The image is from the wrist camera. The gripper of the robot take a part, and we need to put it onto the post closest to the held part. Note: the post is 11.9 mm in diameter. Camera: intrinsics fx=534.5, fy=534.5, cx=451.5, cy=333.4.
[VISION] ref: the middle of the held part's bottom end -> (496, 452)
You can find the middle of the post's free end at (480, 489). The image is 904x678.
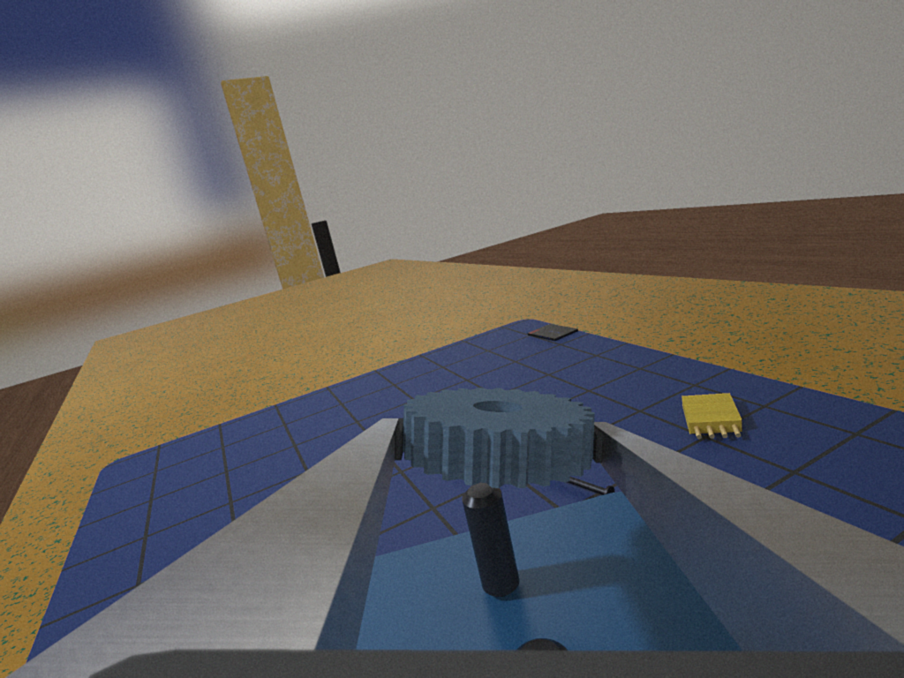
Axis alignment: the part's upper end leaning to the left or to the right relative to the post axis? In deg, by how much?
13° right
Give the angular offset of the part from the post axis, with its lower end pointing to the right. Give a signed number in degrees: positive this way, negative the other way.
-13
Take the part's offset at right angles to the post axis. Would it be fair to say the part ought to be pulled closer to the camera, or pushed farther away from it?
pushed
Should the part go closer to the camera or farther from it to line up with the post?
Farther
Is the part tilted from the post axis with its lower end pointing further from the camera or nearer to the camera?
Nearer
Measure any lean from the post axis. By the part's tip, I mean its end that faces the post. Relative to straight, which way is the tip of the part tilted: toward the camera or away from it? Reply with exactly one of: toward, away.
toward
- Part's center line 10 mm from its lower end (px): (497, 416)
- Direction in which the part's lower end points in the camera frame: [-0.02, 1.00, 0.10]
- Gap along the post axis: 15 mm
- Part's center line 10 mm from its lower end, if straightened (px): (489, 419)
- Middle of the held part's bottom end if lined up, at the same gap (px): (470, 445)
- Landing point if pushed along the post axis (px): (505, 498)
